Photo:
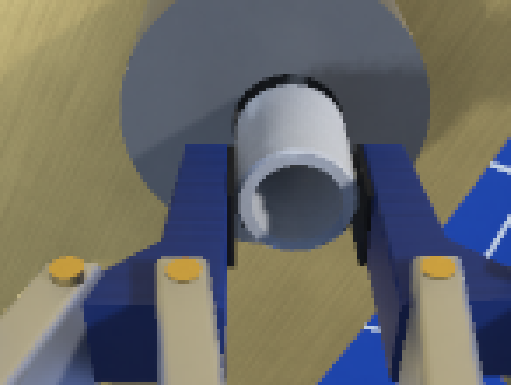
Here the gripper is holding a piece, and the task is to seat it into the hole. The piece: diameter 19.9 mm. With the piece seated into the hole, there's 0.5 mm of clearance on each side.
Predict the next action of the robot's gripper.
It's lined up and straight, so slide it straight in.
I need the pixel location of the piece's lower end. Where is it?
[290, 133]
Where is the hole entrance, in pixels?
[288, 124]
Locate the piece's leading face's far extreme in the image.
[295, 179]
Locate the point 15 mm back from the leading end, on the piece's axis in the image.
[295, 177]
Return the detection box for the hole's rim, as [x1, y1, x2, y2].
[232, 73, 343, 171]
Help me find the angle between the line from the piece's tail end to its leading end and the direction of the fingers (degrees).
0.0°
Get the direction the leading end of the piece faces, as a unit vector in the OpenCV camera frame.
[0.00, -0.48, 0.88]
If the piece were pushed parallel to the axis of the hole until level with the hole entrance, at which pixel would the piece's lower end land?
[289, 122]
